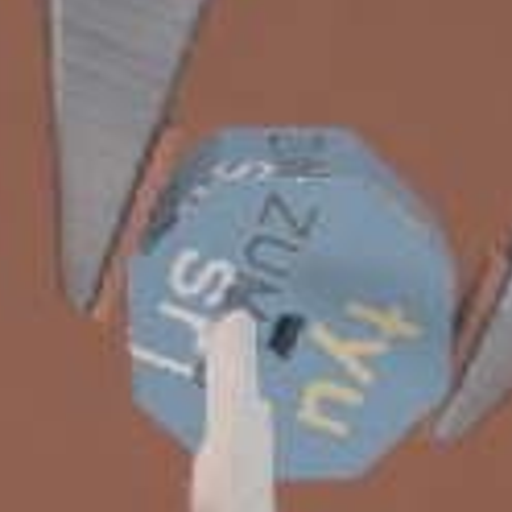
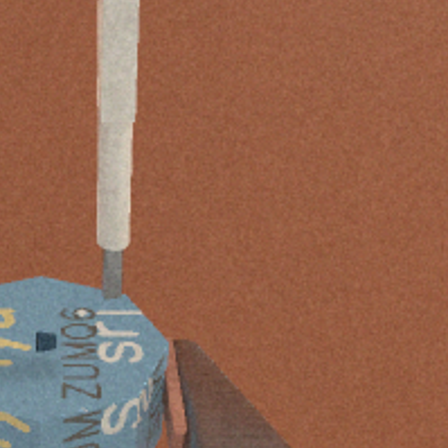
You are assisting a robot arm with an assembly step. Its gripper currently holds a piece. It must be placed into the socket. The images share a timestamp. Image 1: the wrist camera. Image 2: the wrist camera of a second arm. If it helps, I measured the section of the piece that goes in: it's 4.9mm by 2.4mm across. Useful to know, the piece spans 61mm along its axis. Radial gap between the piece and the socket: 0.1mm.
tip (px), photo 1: (231, 303)
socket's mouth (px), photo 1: (285, 335)
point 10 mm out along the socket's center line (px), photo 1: (292, 376)
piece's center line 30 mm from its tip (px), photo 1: (231, 486)
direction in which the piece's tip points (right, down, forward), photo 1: [-0.05, -0.63, 0.77]
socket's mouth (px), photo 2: (46, 340)
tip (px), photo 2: (111, 292)
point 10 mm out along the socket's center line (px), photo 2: (46, 275)
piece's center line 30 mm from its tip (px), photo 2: (117, 43)
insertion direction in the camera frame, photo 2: [-0.03, 0.80, 0.59]
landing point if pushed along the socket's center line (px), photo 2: (108, 361)
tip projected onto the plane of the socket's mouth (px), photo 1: (226, 263)

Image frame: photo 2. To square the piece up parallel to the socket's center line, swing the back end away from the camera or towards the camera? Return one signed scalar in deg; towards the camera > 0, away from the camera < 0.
8

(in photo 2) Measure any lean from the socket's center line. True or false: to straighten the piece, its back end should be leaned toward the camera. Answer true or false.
true

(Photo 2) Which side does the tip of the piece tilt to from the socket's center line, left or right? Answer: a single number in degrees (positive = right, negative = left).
1

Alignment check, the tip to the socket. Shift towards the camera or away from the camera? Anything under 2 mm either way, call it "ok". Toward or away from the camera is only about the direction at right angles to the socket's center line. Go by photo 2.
away

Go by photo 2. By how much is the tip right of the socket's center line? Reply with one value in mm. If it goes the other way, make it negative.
8.3

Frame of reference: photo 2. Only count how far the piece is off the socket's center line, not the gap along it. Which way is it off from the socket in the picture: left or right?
Right

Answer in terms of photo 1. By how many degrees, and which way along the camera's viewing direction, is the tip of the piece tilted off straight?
7° toward the camera

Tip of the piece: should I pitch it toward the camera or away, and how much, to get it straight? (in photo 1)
Away, 7°
